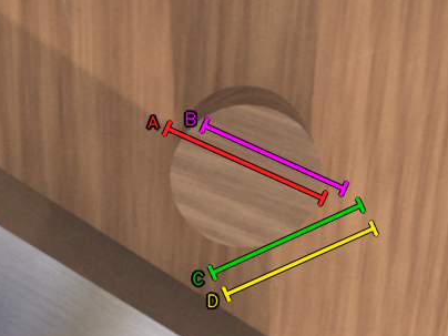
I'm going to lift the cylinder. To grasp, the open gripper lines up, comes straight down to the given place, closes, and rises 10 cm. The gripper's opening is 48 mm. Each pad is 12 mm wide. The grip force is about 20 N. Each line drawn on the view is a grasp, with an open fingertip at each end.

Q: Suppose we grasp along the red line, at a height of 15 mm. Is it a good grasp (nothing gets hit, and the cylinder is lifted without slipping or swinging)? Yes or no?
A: Yes
